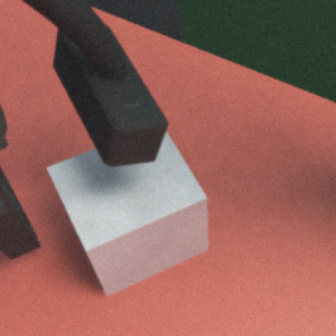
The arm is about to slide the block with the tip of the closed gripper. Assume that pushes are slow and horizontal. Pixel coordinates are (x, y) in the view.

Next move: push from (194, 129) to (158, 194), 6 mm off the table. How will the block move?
It slides along with almost no turn.
